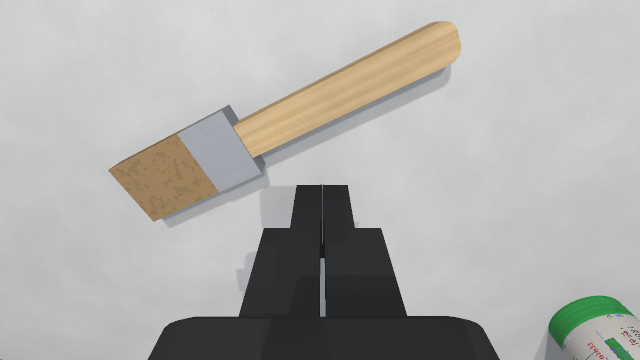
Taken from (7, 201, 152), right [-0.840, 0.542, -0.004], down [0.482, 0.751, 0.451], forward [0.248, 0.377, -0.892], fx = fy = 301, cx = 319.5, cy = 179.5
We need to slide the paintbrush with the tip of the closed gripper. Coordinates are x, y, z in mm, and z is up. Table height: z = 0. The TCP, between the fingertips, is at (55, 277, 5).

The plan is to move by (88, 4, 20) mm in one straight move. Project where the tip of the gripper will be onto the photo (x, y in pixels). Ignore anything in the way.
(201, 295)

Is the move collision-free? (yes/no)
yes

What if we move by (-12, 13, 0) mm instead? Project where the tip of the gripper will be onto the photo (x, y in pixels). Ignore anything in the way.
(352, 209)

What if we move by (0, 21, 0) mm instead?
(341, 228)

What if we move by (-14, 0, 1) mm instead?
(343, 192)

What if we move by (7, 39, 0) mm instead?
(346, 252)

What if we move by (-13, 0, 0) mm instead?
(342, 191)

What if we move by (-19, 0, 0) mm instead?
(351, 186)
